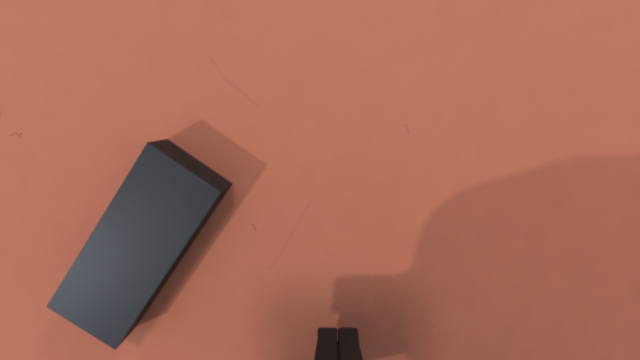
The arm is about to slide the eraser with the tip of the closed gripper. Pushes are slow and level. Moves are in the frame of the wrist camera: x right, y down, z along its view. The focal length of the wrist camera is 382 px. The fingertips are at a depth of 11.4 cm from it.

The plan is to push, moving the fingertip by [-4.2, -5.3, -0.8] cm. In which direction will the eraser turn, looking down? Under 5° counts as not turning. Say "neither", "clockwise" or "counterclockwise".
counterclockwise
